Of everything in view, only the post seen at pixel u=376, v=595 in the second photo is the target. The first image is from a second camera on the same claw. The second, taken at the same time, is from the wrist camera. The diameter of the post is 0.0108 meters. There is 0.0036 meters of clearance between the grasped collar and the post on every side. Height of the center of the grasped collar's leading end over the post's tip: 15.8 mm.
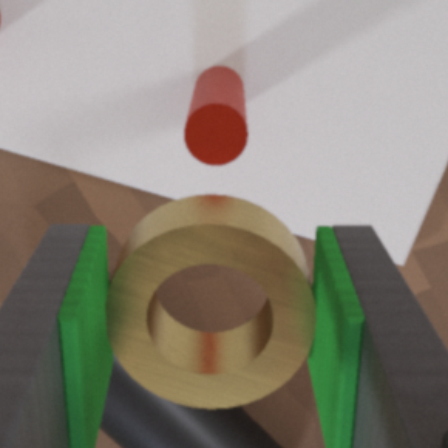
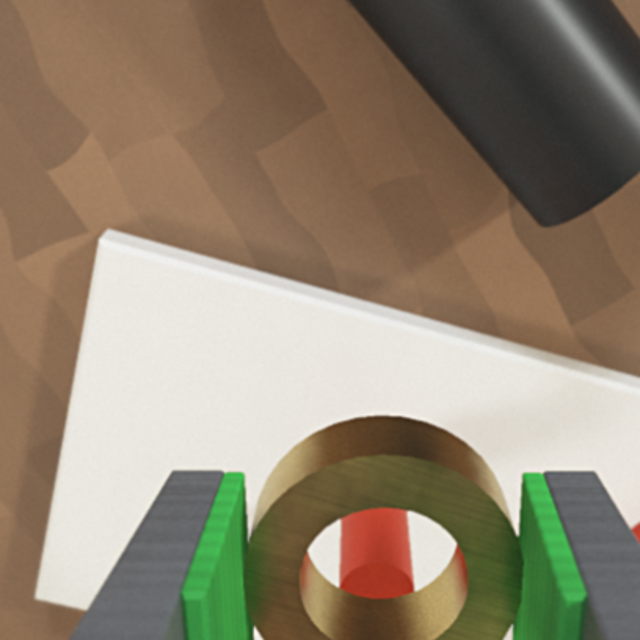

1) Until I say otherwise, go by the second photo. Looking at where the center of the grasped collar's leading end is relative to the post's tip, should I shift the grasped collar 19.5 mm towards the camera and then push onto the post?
Not yet. That move goes the wrong way. Swing the grasped collar's rear end 2° away from the camera, pivoting on its leading end. Move the grasped collar 19.5 mm away from the camera. Then push it straight on.
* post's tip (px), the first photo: [215, 135]
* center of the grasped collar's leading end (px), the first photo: [211, 282]
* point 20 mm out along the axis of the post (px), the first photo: [213, 170]
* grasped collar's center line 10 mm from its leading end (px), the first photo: [210, 316]
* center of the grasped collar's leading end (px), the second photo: [381, 532]
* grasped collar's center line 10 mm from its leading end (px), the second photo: [383, 577]
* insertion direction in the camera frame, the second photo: [-0.01, -0.43, 0.90]
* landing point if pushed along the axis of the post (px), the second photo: [378, 471]
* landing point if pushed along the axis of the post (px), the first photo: [213, 243]
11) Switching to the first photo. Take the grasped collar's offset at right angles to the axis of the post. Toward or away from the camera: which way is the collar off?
Away from the camera
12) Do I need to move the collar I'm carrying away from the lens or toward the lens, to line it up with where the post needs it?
I need to move it toward the lens.
